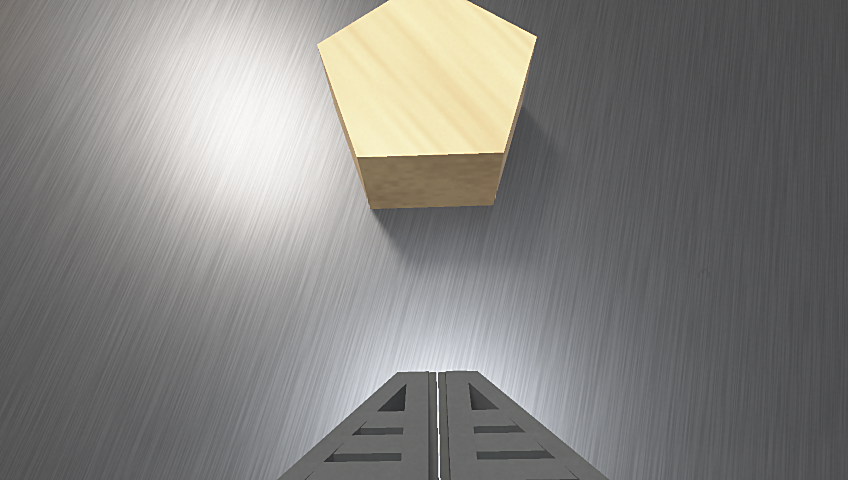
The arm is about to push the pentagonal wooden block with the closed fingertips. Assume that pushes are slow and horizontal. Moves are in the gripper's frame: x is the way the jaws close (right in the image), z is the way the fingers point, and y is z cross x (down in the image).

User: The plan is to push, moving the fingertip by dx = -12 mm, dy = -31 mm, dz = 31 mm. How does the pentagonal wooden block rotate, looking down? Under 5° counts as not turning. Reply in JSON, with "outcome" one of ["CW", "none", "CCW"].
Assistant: {"outcome": "CW"}

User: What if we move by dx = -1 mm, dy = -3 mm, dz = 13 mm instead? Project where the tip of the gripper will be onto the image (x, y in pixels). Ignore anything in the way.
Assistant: (430, 333)

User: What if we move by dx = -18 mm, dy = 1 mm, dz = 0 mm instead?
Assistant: (317, 405)
